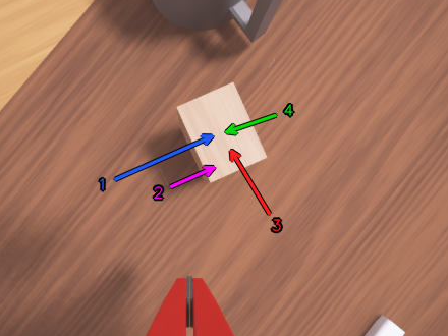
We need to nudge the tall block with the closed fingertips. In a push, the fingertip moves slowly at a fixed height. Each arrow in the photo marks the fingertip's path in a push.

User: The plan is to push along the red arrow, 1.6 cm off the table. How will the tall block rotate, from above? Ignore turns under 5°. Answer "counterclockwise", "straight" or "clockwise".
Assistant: counterclockwise
